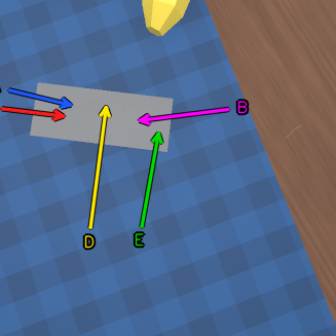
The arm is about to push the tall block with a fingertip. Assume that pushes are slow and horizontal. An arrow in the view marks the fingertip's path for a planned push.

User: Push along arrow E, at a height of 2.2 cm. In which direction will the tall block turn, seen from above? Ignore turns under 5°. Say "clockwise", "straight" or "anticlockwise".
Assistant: anticlockwise
